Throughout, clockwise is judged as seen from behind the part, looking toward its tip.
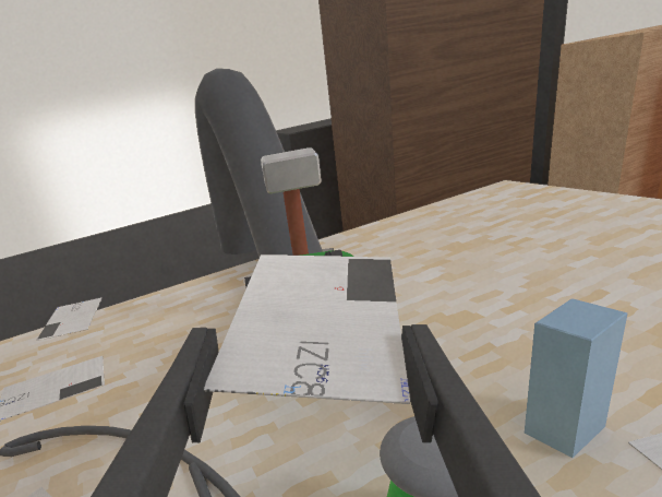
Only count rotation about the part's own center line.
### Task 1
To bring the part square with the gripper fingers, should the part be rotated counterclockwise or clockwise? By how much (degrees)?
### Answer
0.0°
